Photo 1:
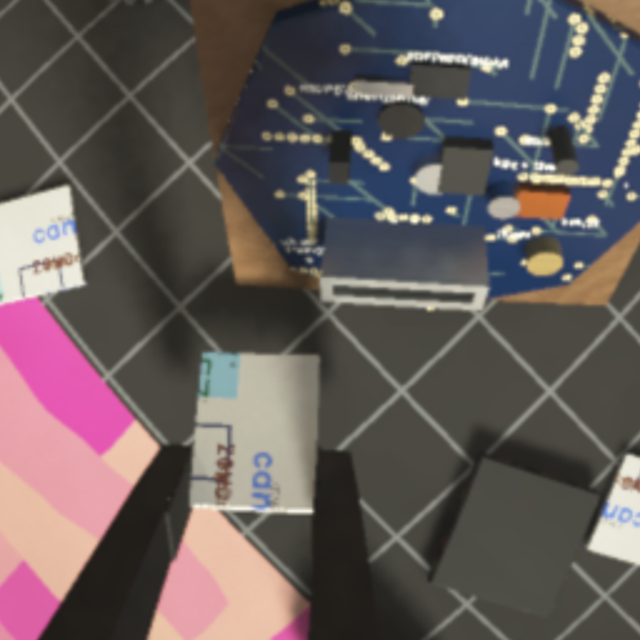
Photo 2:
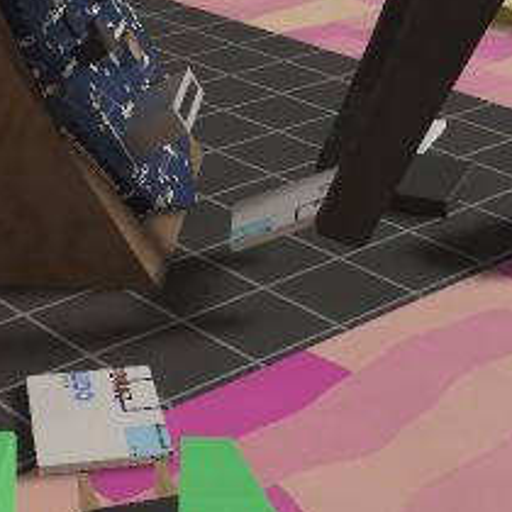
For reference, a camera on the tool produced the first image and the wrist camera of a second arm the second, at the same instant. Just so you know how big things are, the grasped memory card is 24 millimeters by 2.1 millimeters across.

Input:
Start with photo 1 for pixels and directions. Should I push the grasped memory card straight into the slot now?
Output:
Not yet. Tilt the grasped memory card's back end 4° to the left and 8° nearer to the camera, pivoting on its leading end. Shift the grasped memory card 25.8 mm to the right and 25.6 mm nearer to the camera. Then push it straight in.
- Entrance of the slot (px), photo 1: [403, 294]
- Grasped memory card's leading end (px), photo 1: [261, 355]
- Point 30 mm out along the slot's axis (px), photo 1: [399, 454]
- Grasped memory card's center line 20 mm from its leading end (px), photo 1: [255, 449]
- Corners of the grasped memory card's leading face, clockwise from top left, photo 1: [203, 351], [319, 355], [319, 358], [204, 355]
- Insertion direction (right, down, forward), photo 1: [0.06, -0.77, 0.64]
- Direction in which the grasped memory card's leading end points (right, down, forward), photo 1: [0.01, -0.85, 0.52]
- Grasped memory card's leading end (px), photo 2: [232, 227]
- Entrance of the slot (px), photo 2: [188, 99]
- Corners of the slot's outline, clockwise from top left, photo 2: [191, 76], [198, 88], [185, 123], [178, 111]
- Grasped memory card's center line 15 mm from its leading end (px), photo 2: [296, 205]
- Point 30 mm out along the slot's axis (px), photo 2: [300, 39]
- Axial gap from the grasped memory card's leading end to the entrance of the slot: 0.9 mm
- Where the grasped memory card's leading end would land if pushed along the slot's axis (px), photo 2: [229, 229]
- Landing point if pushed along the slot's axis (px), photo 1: [261, 351]
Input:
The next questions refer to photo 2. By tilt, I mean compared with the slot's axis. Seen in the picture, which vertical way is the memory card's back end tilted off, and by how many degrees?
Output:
Down, 7°
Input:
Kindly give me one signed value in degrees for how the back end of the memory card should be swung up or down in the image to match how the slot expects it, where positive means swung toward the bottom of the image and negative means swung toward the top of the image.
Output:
-7°
